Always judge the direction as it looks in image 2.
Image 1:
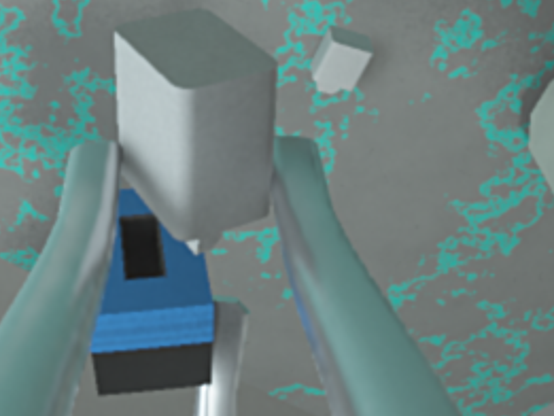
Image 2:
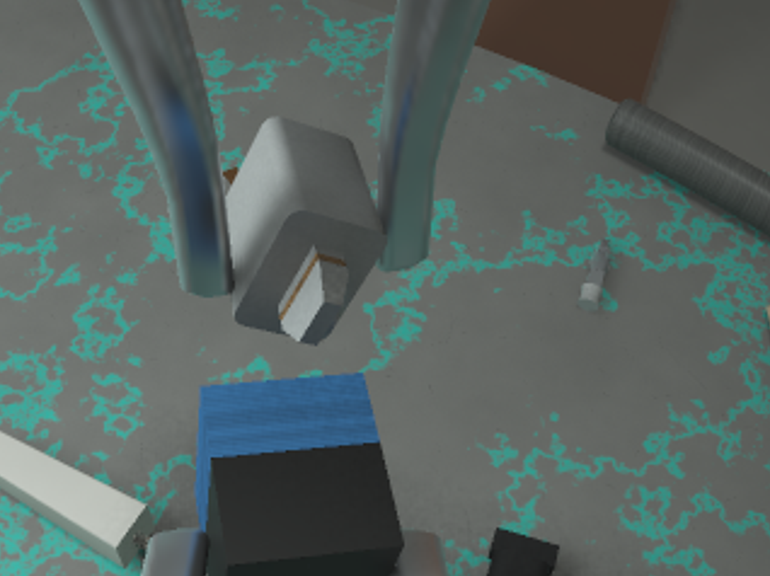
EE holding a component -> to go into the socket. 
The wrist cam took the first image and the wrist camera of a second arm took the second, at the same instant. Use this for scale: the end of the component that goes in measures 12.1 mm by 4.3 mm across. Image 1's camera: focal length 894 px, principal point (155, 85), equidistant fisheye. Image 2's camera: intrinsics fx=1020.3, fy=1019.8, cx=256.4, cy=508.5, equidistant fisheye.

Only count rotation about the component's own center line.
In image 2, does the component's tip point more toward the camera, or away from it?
Toward
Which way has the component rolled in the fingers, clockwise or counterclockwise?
Clockwise
